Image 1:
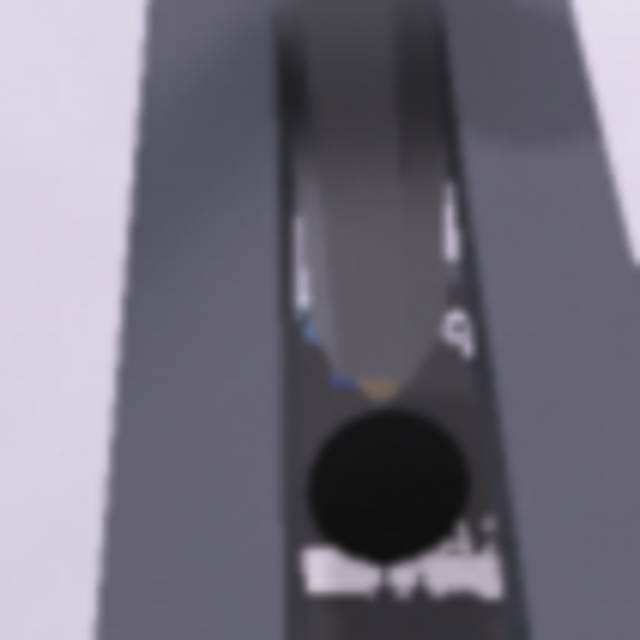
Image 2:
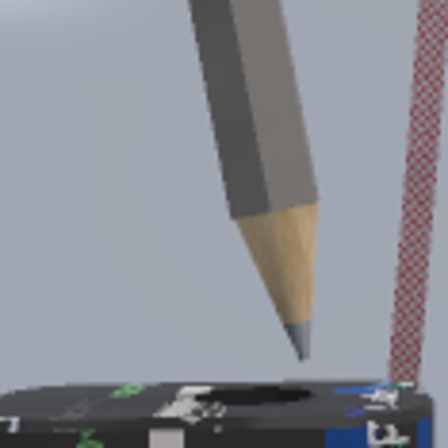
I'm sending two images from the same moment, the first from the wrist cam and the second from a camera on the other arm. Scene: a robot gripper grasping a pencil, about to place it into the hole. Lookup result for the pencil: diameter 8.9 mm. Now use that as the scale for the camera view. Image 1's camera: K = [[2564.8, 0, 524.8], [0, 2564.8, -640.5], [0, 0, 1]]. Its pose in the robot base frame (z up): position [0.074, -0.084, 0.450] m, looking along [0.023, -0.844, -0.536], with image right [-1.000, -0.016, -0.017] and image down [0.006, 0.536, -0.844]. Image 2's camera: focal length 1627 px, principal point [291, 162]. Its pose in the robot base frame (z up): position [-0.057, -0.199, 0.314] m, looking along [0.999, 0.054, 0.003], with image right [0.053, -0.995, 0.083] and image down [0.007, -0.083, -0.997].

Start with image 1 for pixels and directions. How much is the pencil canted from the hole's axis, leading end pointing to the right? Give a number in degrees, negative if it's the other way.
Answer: 0
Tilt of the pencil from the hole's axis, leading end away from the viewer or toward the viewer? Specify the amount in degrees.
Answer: 10 deg away
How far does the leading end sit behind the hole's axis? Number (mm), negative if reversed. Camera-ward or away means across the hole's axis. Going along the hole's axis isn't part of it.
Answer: 4.6
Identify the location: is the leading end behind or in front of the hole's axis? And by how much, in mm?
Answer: 4.6 mm behind
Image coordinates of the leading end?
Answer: [383, 397]
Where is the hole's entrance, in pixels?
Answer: [388, 486]
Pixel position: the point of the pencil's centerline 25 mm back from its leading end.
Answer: [373, 246]
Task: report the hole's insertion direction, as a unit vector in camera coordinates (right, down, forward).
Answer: [0.01, 0.78, 0.63]
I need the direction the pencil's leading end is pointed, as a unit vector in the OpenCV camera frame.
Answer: [-0.02, 0.67, 0.74]
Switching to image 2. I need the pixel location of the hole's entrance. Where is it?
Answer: [253, 395]
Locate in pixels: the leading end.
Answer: [304, 359]
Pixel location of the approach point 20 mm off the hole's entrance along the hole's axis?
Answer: [247, 169]
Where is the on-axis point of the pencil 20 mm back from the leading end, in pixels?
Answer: [261, 137]
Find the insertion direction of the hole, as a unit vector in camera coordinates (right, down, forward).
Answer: [0.03, 1.00, 0.00]
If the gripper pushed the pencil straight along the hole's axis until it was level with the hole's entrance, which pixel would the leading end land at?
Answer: [305, 393]
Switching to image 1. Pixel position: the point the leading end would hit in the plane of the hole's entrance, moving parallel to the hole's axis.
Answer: [385, 420]
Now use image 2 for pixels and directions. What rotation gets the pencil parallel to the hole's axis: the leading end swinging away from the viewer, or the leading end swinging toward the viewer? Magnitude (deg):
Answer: 1 deg toward
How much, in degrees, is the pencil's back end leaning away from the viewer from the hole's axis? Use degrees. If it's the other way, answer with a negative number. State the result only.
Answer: -1
